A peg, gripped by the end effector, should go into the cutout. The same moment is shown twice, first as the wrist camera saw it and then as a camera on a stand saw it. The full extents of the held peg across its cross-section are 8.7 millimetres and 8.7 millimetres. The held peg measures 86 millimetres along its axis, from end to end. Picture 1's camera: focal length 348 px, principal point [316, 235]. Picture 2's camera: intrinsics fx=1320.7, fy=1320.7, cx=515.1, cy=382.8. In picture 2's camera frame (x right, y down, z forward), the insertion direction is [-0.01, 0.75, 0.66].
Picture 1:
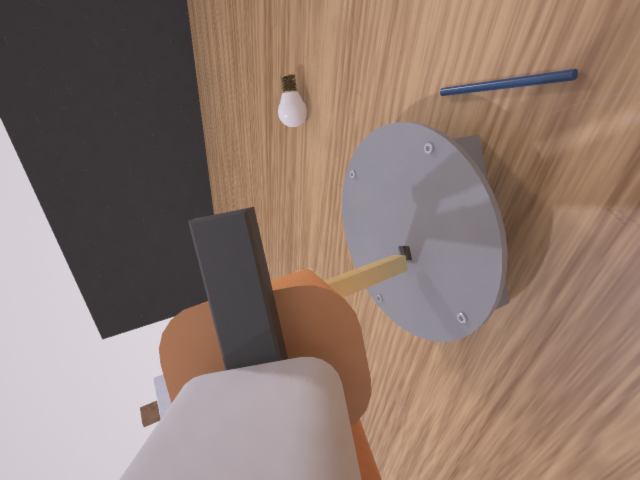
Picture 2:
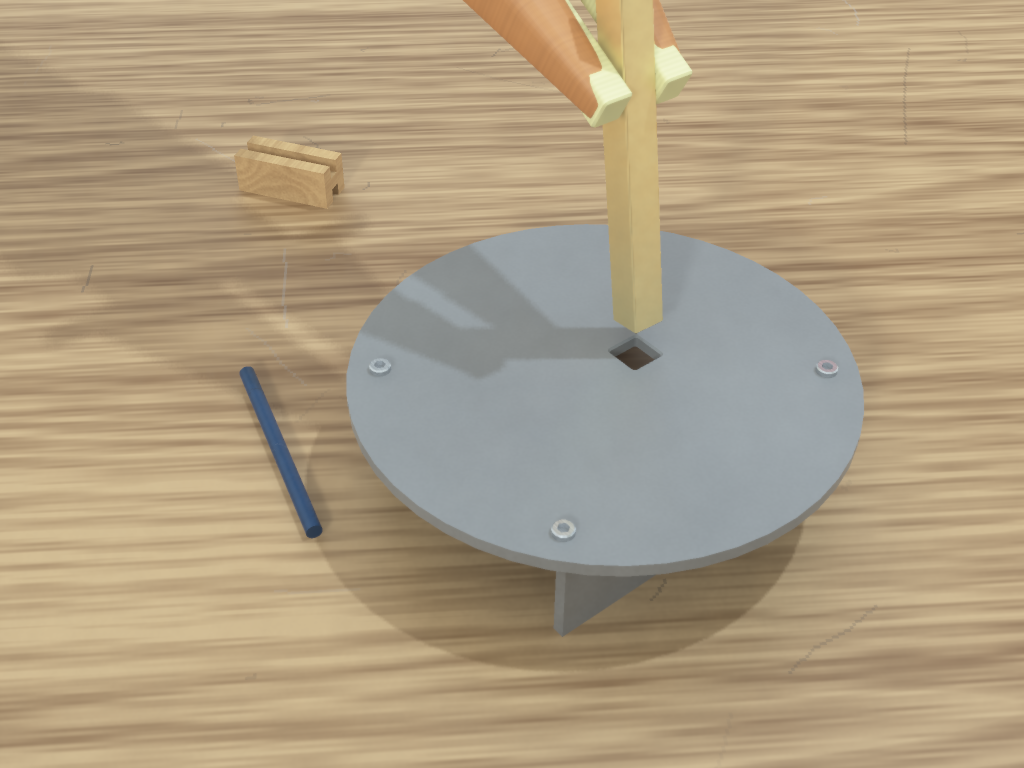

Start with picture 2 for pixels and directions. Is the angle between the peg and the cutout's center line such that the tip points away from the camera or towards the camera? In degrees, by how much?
Towards, 5 degrees
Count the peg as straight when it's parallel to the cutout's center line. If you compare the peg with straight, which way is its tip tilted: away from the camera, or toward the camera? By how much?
Toward the camera, 5 degrees
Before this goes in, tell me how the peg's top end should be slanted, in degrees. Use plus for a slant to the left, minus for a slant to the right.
-6°
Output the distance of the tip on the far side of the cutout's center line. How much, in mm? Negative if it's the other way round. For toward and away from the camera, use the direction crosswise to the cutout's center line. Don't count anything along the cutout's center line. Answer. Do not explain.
4
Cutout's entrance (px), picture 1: [405, 254]
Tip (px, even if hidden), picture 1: [401, 262]
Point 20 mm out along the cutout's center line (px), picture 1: [376, 263]
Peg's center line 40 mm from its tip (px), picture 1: [345, 284]
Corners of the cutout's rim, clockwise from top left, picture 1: [398, 246], [408, 246], [412, 262], [401, 261]
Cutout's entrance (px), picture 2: [635, 352]
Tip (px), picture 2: [638, 320]
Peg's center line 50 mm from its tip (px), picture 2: [629, 126]
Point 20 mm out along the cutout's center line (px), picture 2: [641, 285]
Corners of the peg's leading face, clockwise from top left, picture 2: [615, 320], [640, 308], [661, 321], [636, 333]
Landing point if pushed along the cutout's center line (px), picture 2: [636, 340]
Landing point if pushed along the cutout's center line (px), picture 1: [409, 259]
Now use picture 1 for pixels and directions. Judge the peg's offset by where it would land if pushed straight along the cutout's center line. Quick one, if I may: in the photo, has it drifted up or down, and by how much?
Down, 4 mm
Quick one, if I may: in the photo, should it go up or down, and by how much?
Up, 4 mm
